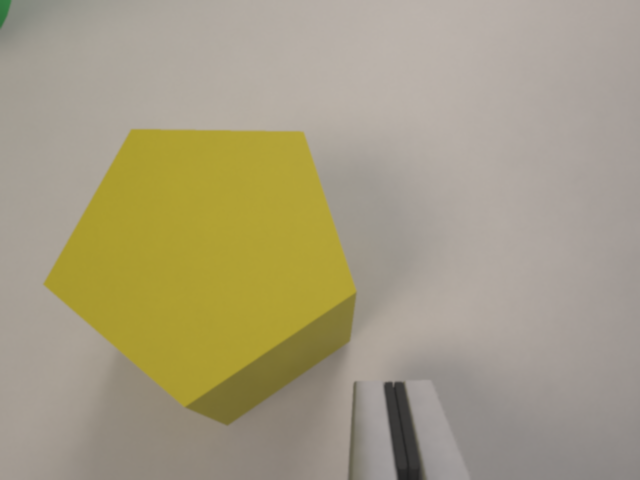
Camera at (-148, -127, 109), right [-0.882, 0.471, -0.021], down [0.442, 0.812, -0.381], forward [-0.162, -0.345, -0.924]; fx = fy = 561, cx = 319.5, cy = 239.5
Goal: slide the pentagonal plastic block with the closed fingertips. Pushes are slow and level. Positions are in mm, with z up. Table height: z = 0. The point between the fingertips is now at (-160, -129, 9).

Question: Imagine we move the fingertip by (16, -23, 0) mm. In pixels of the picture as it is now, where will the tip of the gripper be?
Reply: (248, 351)

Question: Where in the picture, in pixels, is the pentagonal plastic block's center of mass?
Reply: (223, 276)

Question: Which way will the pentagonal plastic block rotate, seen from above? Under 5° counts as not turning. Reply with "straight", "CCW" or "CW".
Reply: CW
